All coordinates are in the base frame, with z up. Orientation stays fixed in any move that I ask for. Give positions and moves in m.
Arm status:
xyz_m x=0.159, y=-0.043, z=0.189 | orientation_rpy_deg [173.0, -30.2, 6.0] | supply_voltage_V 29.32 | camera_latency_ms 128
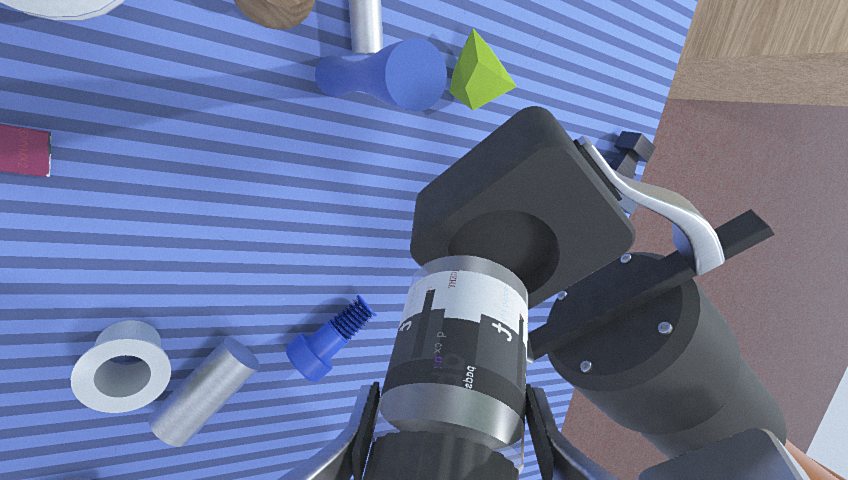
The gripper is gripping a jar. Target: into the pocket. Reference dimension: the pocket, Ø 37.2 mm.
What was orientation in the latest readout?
[173.0, -30.2, 6.0]
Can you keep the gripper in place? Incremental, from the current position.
x=0.000, y=0.000, z=0.000
